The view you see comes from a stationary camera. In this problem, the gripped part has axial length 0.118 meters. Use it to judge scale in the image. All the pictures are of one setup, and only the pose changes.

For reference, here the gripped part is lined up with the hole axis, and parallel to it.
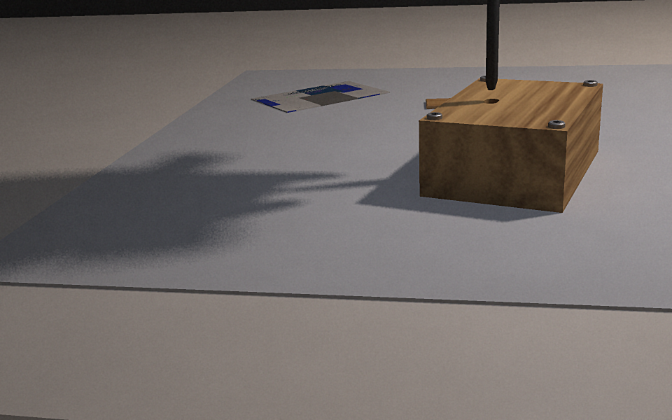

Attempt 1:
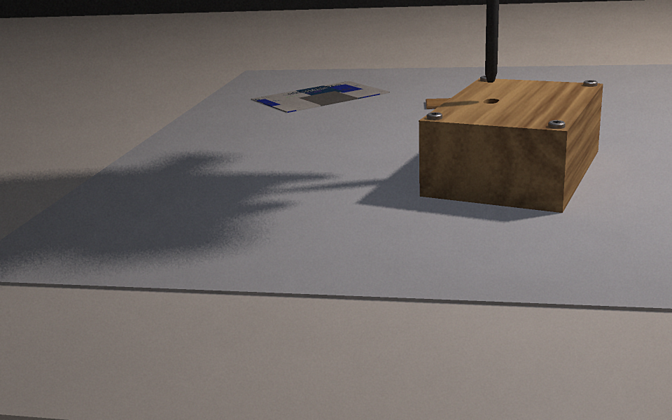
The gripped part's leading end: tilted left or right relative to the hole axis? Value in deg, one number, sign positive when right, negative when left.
-0.1
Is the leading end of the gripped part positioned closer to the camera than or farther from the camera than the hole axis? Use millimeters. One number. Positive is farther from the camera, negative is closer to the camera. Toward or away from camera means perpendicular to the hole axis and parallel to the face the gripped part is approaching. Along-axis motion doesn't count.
0
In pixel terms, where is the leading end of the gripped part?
(490, 81)

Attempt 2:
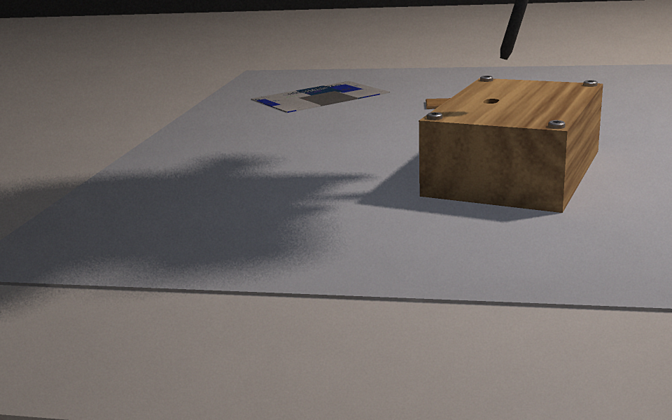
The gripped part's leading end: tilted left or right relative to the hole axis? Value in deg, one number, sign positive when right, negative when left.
-16.2
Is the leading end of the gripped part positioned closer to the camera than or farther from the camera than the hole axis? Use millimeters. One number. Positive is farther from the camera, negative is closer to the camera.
-18
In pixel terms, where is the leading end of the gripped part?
(503, 59)

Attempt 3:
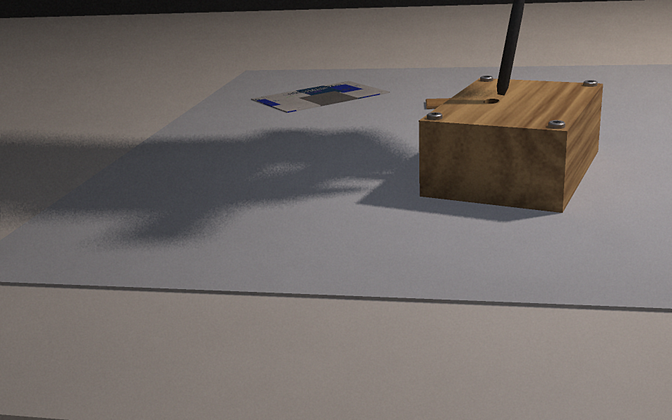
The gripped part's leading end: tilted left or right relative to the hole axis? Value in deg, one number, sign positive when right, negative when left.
-9.5
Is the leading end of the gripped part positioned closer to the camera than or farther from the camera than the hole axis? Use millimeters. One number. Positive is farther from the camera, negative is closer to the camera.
-1
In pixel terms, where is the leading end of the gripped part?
(500, 94)

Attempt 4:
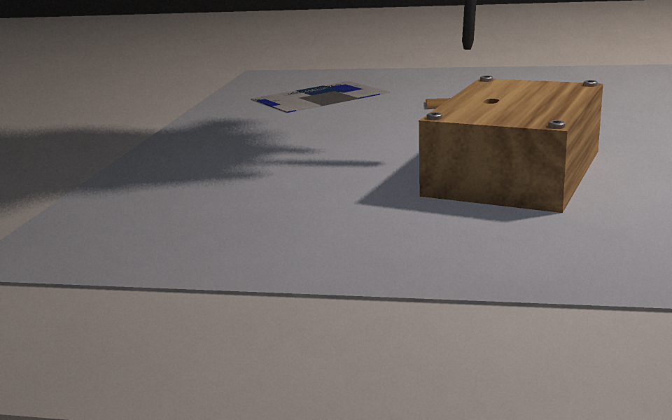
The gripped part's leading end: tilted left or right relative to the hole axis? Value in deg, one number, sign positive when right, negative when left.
-3.2
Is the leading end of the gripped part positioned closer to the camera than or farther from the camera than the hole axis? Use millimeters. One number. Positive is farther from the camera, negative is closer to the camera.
24
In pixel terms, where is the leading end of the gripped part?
(467, 49)

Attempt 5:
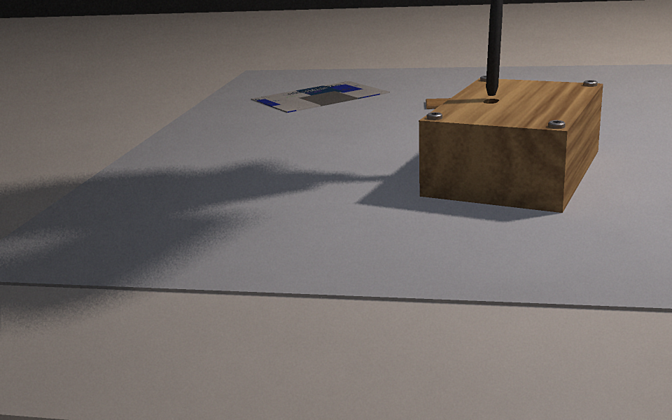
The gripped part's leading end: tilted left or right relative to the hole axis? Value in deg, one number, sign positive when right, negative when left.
-1.9
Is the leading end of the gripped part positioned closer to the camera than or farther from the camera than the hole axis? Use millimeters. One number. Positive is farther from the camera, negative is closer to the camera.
3
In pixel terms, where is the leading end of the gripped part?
(491, 95)

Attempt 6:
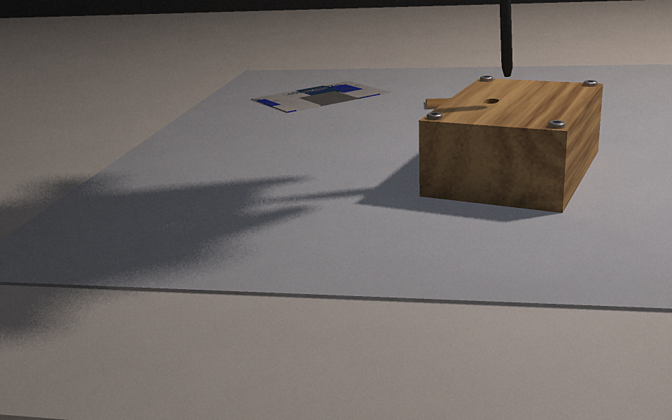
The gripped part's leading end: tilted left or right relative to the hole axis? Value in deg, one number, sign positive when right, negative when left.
3.2
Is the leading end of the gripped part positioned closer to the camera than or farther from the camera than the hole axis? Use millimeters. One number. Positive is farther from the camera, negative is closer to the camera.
-8
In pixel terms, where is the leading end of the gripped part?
(507, 75)

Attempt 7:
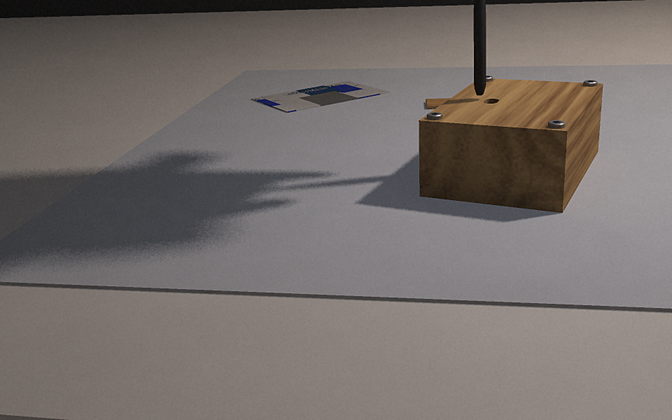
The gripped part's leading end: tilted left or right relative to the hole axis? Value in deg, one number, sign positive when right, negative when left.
1.2
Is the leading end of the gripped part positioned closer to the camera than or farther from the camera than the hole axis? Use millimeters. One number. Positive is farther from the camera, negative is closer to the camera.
4
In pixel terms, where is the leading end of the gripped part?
(480, 94)
